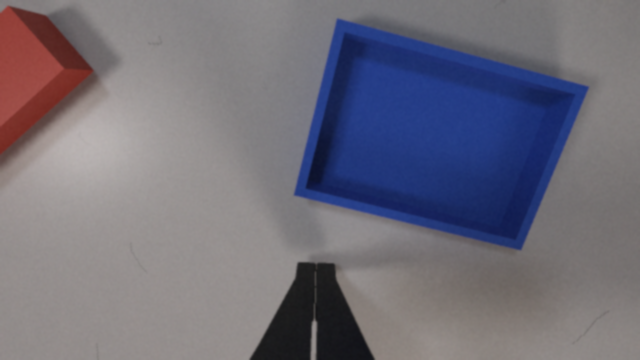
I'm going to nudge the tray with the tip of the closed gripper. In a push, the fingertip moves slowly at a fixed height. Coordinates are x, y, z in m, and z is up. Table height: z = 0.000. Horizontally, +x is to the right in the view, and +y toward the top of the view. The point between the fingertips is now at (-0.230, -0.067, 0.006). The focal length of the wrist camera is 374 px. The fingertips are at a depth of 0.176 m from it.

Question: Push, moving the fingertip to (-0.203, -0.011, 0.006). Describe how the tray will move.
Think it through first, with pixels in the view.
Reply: The push goes from (316, 269) to (377, 153).
In the view, it goes mostly up.
The center of mass is at (427, 138).
The push's line passes left of the center of mass.
Pushing up, left of the center of mass, turns it clockwise.
Answer: It slides, and turns clockwise by about 10° (seen from above).
